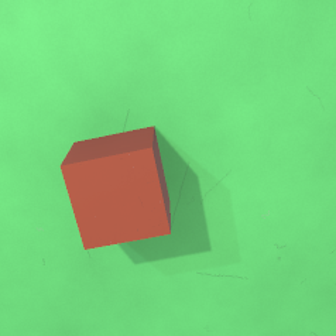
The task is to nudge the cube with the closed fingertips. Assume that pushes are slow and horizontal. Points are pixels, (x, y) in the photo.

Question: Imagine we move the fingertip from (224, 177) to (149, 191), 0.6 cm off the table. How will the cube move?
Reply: It slides, and turns clockwise by about 15° (seen from above).
